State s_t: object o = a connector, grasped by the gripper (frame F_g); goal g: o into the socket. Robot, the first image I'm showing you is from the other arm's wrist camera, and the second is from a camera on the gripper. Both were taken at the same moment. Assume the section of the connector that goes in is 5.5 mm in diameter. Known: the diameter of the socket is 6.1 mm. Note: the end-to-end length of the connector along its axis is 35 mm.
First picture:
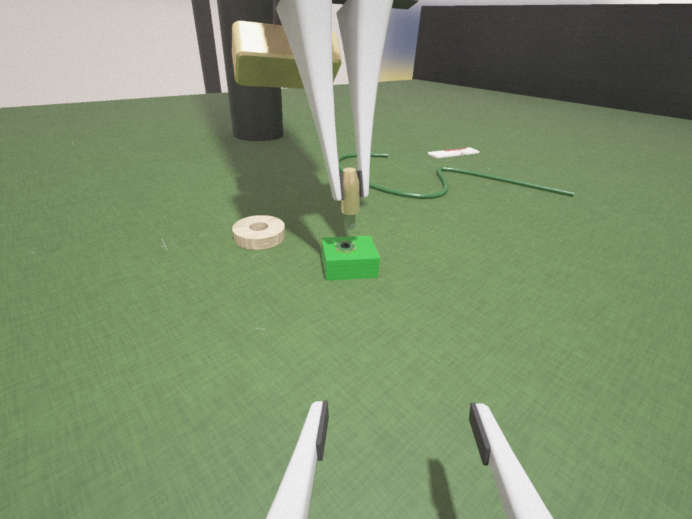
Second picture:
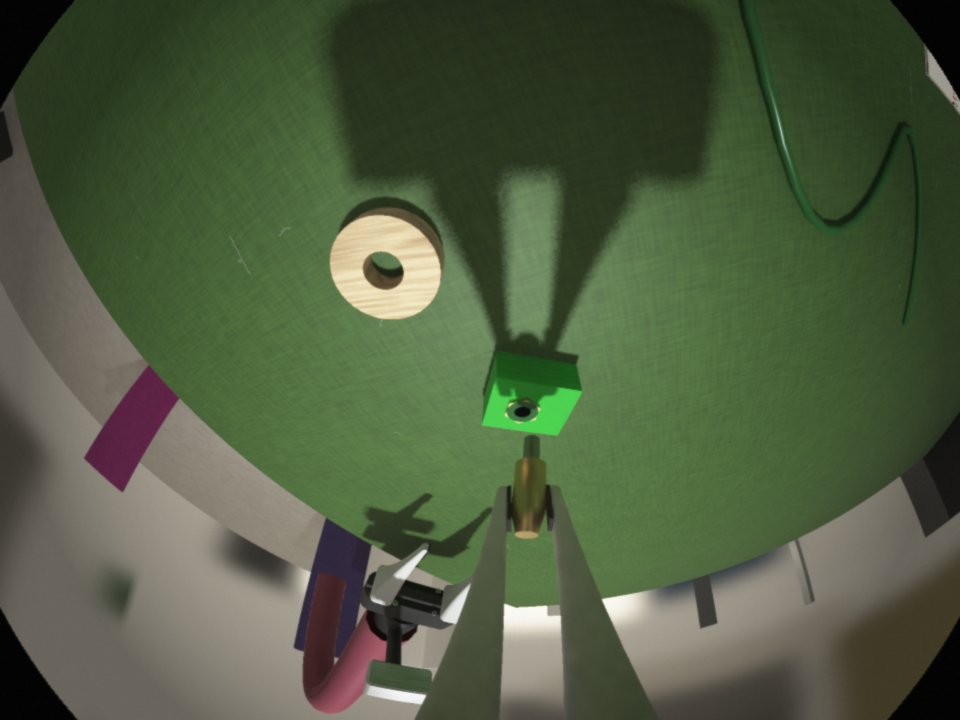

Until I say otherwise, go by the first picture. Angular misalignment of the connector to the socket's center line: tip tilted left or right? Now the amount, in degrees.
Right, 4°
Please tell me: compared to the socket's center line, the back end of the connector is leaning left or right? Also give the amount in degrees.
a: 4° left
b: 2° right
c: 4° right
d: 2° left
a
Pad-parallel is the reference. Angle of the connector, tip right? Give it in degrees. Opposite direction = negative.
4
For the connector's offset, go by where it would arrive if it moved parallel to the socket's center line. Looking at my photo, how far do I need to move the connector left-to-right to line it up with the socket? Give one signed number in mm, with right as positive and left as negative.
-2.7 mm
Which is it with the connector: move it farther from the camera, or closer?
Move it closer to the camera, 1.2 mm.
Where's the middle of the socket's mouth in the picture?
[345, 245]
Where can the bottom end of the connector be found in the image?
[350, 228]
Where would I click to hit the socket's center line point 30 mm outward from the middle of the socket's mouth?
[347, 198]
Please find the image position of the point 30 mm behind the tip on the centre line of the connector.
[349, 178]
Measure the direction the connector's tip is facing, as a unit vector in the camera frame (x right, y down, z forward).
[0.03, 0.82, 0.56]
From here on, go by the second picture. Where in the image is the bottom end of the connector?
[532, 437]
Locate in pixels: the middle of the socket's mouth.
[522, 412]
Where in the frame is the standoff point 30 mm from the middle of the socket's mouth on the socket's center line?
[524, 486]
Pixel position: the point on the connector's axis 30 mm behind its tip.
[527, 520]
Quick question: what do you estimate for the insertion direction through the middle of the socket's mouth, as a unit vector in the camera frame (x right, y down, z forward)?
[0.05, -0.65, 0.75]
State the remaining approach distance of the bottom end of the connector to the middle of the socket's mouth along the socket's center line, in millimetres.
11.4 mm
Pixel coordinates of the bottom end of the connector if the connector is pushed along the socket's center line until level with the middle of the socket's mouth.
[530, 412]
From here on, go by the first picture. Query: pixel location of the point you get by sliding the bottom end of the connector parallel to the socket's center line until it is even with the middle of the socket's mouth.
[349, 245]
